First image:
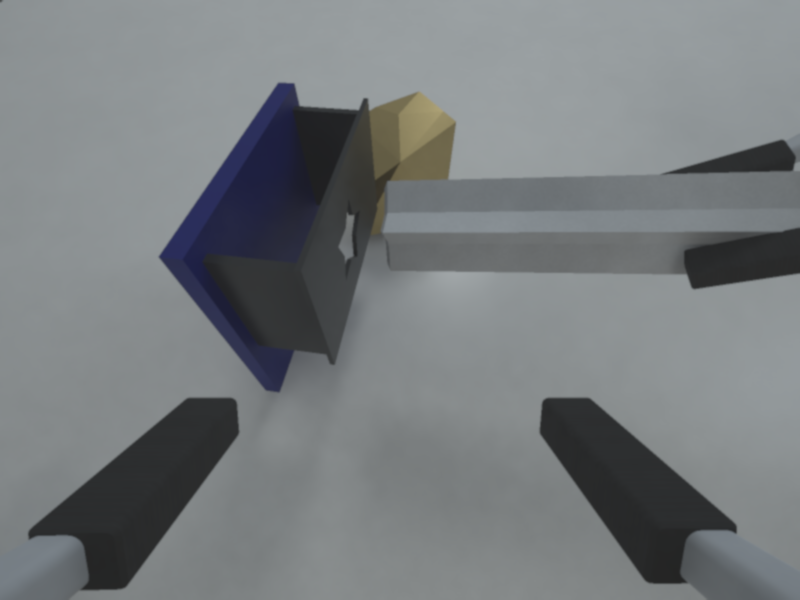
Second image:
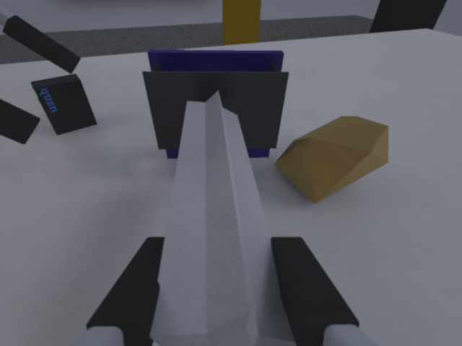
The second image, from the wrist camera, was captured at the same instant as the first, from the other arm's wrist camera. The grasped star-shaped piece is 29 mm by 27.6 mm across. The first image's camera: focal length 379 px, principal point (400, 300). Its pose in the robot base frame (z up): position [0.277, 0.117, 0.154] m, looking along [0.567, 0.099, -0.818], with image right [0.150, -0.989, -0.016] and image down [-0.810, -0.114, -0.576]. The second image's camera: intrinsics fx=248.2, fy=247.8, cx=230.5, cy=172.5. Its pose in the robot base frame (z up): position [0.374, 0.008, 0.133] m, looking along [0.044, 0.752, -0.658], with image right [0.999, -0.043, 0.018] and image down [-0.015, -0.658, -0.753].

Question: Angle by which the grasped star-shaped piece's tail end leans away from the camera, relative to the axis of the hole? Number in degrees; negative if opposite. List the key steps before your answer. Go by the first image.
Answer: Tip at (388, 225)
50 mm back along its center line: (542, 224)
If it were straight, that would be at (539, 240)
The difference has a component of 1.5 px closer to the camera
At about 0.78 px/mm, that's 1.5 / 0.78 = 1.9 mm
Its tail end leans asin(1.9 / 50) = 2° that way, so its tip points farther from the camera
Answer: -2
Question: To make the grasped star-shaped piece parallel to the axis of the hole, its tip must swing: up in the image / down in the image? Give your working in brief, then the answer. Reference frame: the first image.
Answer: Tip at (388, 225)
50 mm back along its center line: (542, 224)
If it were straight, that would be at (539, 240)
The difference has a component of 15.4 px up in the image
At about 3.18 px/mm, that's 15.4 / 3.18 = 4.8 mm
Its tail end leans asin(4.8 / 50) = 6° that way, so its tip points down in the image
Answer: up
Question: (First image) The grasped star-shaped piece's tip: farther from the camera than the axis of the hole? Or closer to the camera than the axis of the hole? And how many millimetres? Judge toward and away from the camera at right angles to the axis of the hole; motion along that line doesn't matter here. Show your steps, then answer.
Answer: The first image: tip at (388, 225), hole at (350, 239)
The second image: tip at (210, 115), hole at (212, 117)
Let g be the gap along the axis, d the offset away from the first image's camera, and s the offset downward in the first image
s ≈ -5.9 mm
In the first image it looks 12.2 mm out along the axis: 0.97 g + 0.24 d + 0.01 s = 12.2
In the second image it looks -1.3 mm across the axis (right is positive): 0.74 d - 0.68 s = -1.3
Solving: g = 14.4 mm, d = -7.2 mm
Answer: 7.2 mm closer
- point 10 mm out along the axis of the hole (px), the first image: (377, 241)
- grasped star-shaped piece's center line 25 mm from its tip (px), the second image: (211, 135)
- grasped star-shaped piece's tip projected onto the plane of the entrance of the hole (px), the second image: (211, 103)
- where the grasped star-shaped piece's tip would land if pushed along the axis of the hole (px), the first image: (346, 221)
